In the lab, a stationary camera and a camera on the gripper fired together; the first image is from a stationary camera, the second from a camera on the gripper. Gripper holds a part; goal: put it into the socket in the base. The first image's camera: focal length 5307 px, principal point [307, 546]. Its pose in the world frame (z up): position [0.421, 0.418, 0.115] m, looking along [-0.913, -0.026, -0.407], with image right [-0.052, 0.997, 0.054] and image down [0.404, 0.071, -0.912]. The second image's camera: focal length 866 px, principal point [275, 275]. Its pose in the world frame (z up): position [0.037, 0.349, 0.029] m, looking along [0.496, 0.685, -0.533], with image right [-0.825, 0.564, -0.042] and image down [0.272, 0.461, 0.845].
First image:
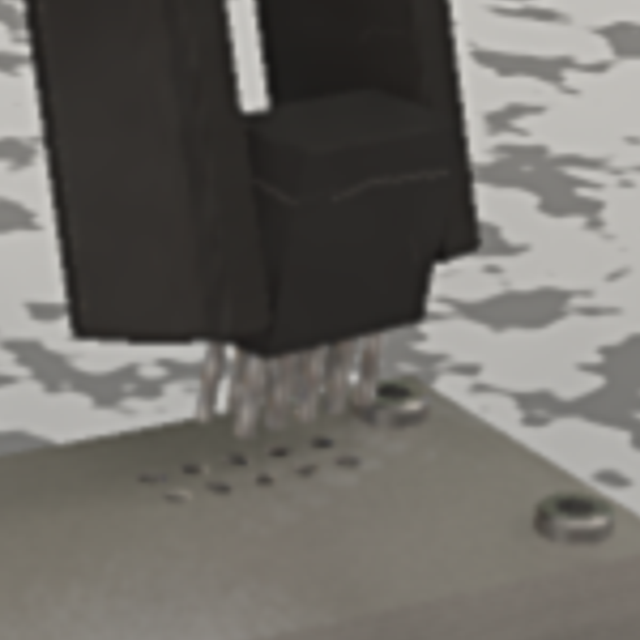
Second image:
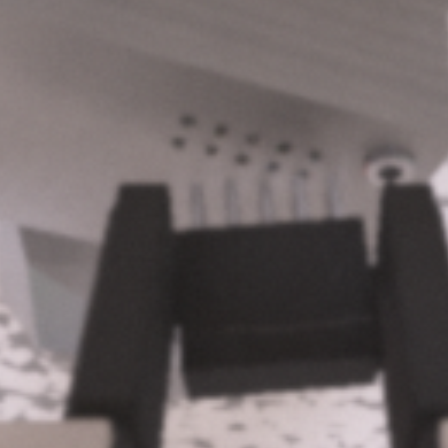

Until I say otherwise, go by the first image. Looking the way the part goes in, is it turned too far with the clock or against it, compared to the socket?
Against it
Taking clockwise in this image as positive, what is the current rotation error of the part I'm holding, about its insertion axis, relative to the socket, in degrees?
-20°
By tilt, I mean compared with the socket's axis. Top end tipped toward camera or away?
away
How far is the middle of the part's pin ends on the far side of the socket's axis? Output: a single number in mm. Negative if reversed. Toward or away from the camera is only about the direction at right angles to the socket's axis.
+1
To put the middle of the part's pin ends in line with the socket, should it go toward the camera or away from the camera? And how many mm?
1 mm toward
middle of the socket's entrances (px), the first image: [249, 469]
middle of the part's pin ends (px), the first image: [284, 409]
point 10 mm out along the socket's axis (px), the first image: [256, 335]
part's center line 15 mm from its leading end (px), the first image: [323, 206]
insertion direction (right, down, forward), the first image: [-0.05, 0.91, 0.41]
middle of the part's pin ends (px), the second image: [264, 190]
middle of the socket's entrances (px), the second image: [247, 150]
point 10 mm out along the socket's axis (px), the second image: [241, 227]
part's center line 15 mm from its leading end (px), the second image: [276, 318]
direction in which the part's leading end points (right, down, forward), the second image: [-0.09, -0.87, 0.48]
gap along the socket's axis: 4 mm
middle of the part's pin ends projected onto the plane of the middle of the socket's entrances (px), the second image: [266, 158]
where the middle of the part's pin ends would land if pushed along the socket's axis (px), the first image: [281, 466]
